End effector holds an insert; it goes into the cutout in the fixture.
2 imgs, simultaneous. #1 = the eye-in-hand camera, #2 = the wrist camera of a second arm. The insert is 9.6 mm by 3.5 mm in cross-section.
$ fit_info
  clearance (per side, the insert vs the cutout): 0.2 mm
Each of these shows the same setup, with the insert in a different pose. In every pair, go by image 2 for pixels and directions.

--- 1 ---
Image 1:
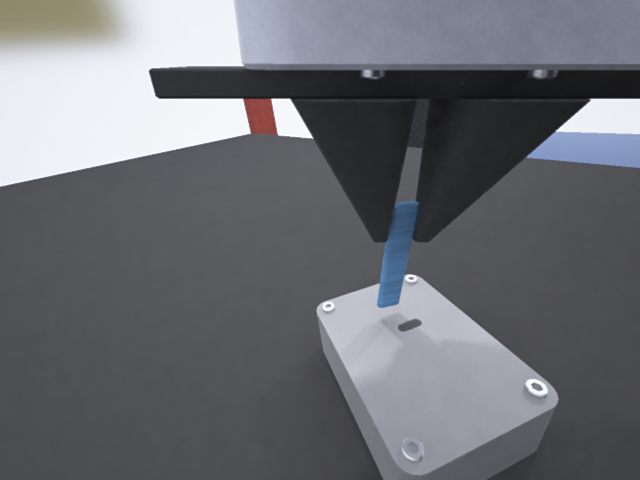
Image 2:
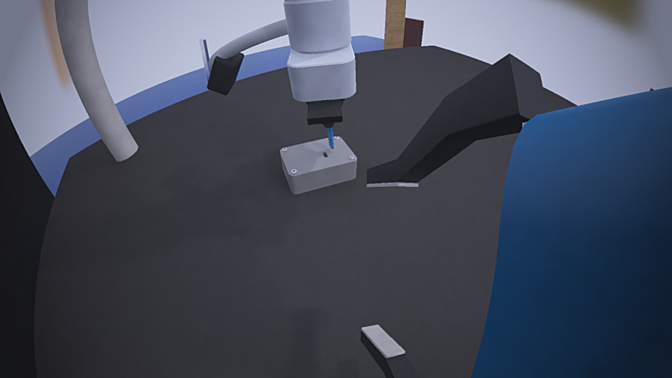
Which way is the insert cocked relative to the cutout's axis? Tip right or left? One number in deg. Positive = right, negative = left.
4
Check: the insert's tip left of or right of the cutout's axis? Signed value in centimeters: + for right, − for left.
0.71
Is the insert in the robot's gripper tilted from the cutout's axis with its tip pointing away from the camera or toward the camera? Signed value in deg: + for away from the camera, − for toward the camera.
7
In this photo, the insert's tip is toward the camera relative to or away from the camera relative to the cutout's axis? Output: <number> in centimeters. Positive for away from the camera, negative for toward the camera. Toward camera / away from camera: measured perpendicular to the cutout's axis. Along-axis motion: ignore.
0.70

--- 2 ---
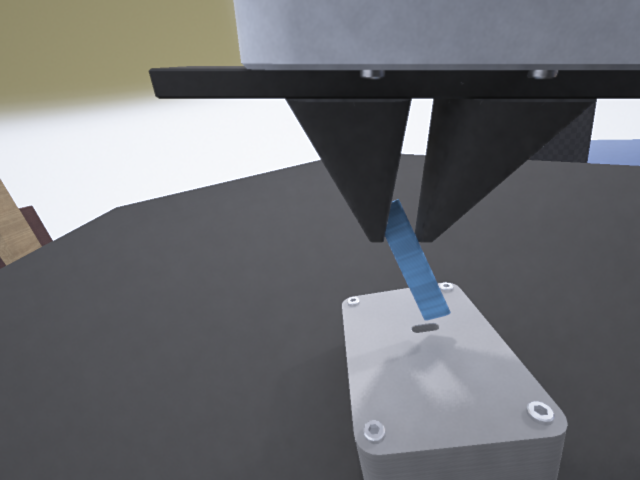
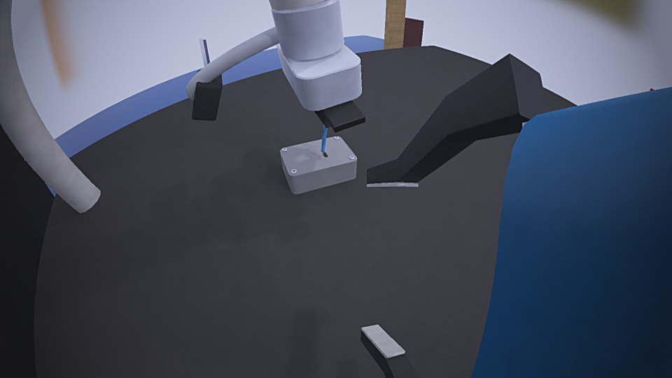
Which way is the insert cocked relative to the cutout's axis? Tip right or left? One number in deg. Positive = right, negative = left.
-9
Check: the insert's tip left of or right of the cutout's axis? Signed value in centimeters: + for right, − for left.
-0.23
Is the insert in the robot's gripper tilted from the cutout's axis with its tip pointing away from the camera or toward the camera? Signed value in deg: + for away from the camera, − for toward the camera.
-20
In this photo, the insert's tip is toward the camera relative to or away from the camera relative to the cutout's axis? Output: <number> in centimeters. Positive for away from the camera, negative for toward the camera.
-0.44

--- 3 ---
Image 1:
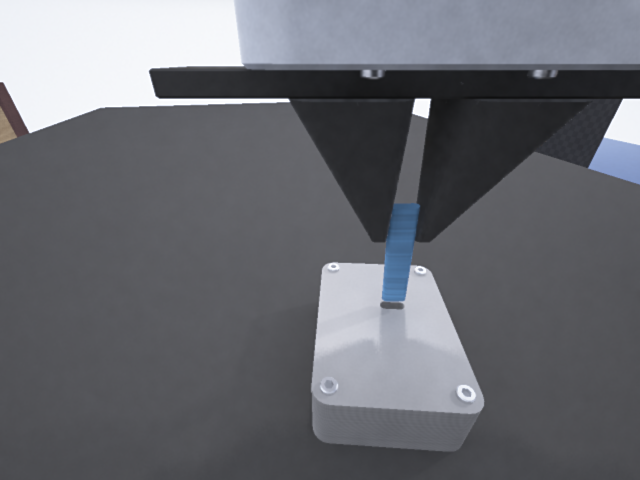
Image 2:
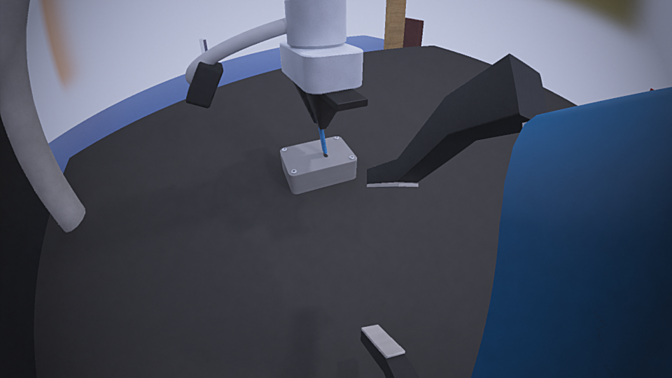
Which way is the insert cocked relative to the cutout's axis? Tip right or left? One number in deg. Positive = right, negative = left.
7
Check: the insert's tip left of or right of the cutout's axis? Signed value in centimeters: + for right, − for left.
-0.01
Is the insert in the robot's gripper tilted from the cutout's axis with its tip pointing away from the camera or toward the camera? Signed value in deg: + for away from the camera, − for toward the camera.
-2
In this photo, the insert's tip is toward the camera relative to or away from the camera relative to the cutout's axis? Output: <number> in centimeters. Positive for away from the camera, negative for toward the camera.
0.00

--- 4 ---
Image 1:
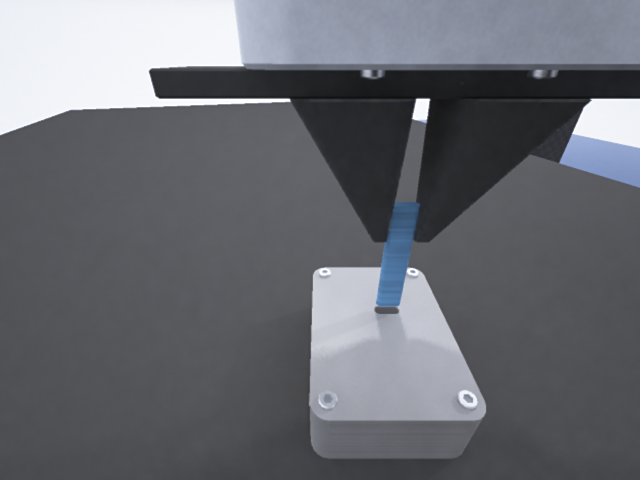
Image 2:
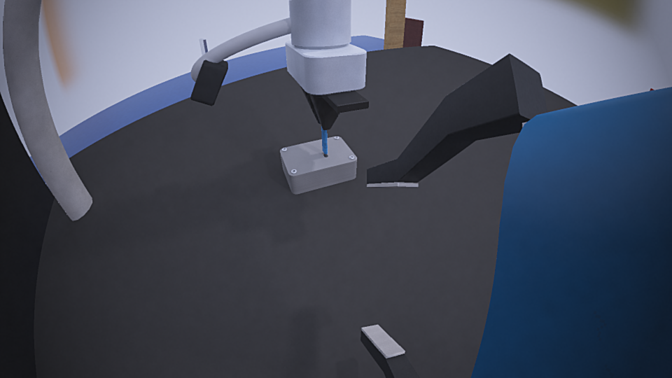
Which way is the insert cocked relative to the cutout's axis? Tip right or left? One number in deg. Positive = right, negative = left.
0
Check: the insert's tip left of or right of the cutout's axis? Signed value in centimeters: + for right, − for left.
0.00
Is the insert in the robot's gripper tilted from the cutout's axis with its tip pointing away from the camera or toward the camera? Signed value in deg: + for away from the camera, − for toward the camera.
0
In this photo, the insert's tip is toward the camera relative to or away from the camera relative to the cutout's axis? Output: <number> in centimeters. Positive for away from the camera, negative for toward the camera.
0.00
